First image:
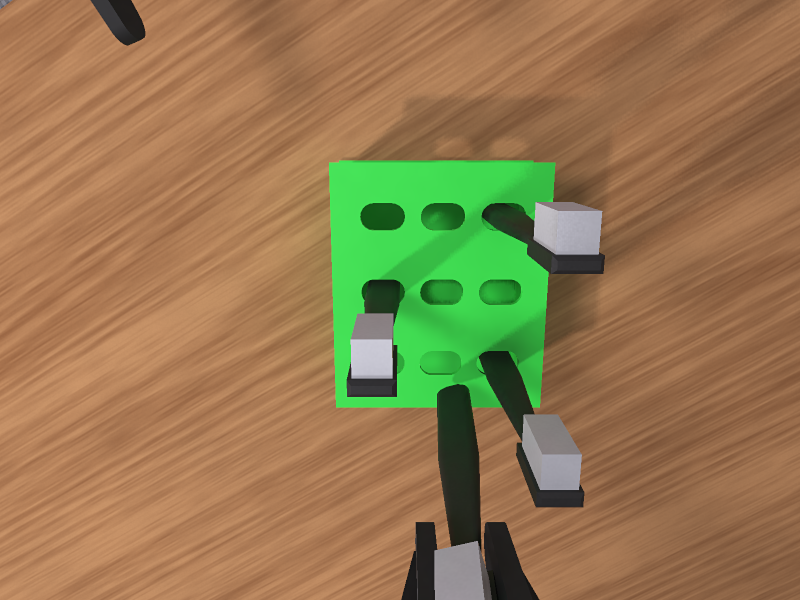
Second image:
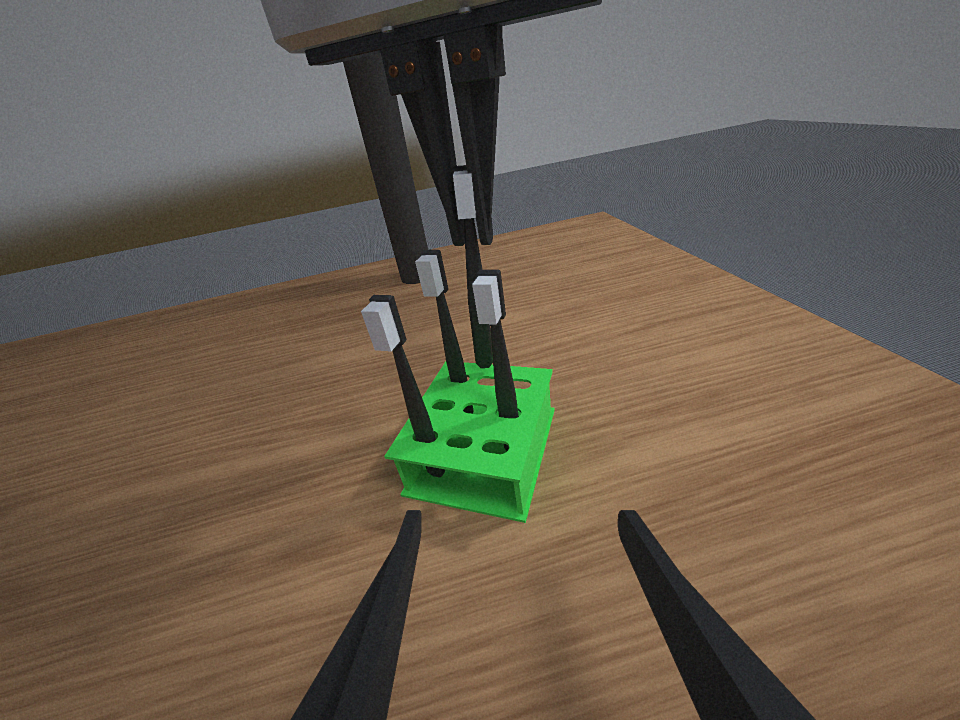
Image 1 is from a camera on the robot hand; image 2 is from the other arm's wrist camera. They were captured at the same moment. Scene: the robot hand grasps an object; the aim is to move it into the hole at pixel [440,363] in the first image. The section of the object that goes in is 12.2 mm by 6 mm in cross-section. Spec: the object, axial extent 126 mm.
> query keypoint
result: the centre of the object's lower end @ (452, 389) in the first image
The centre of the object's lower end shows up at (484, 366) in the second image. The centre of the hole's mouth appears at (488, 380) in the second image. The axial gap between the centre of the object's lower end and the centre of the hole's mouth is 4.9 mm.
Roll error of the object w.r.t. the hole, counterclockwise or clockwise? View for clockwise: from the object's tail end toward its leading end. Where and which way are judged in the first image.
counterclockwise
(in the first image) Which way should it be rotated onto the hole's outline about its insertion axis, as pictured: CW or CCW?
CW
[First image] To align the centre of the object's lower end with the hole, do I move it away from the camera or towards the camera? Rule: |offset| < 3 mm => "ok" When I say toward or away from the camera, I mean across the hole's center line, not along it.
towards
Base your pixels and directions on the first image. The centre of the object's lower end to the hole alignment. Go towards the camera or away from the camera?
towards
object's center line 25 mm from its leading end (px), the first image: (455, 419)
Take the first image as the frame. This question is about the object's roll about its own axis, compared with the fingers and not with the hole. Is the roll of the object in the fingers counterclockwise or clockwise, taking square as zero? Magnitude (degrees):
17 deg counterclockwise
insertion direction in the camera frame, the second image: [0.14, 0.81, 0.57]
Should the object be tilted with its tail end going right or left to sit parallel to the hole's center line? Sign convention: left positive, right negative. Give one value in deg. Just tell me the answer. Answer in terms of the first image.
-3
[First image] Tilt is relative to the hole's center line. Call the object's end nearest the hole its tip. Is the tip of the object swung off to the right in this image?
Yes.
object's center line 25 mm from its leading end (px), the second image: (481, 335)
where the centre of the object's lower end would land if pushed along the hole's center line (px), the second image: (485, 372)
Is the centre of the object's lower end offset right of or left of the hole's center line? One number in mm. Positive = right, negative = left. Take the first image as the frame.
2.5
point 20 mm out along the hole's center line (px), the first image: (444, 383)
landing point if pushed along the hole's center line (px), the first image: (451, 384)
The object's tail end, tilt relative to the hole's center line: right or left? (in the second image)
right
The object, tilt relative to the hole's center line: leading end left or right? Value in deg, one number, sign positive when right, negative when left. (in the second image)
-3
